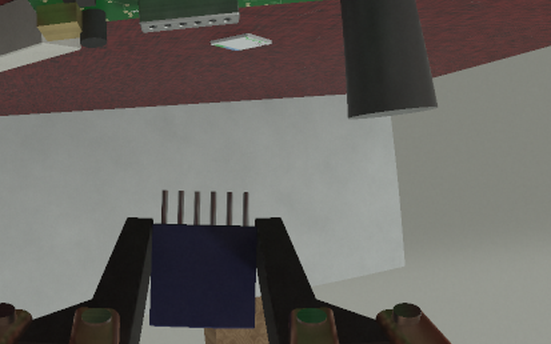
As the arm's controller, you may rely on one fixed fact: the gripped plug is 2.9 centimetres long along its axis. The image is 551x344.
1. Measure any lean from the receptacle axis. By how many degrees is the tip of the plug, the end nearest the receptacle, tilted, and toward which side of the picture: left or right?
6.8° to the right

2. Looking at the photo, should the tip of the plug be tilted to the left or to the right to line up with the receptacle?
To the left.

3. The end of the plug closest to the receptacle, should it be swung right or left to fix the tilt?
It should be swung left.
